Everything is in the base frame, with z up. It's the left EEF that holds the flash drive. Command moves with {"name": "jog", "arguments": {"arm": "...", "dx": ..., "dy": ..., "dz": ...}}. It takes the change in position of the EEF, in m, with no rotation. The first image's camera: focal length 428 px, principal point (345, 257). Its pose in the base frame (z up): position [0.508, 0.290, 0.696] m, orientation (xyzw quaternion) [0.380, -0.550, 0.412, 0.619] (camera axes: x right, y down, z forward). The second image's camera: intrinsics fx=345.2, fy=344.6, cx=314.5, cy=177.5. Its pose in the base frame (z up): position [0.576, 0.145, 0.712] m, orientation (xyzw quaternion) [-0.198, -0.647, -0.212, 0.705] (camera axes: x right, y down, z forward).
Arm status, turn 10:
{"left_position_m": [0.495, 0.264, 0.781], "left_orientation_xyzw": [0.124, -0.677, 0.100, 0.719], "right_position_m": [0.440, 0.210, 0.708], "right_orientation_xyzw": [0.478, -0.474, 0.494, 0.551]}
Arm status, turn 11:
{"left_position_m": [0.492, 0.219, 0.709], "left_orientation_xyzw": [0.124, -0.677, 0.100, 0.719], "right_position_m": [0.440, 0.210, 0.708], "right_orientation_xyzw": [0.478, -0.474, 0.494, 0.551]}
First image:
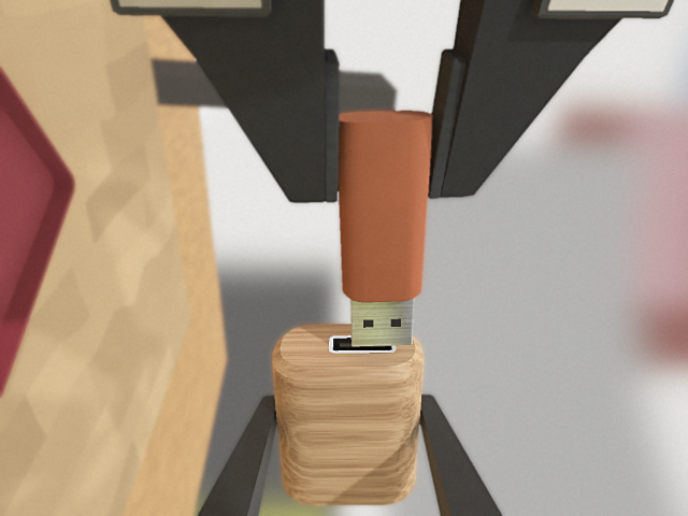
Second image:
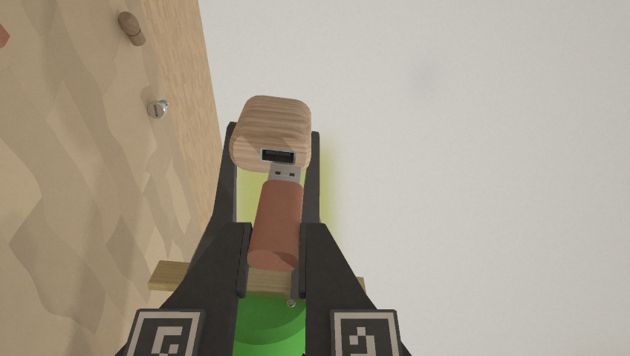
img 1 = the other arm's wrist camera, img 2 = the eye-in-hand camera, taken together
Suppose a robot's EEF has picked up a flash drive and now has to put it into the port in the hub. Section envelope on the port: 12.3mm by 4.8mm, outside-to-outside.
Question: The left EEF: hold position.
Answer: {"name": "jog", "arguments": {"arm": "left", "dx": 0.000, "dy": 0.000, "dz": 0.000}}

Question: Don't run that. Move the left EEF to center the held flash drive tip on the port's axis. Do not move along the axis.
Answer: {"name": "jog", "arguments": {"arm": "left", "dx": 0.000, "dy": -0.004, "dz": -0.003}}
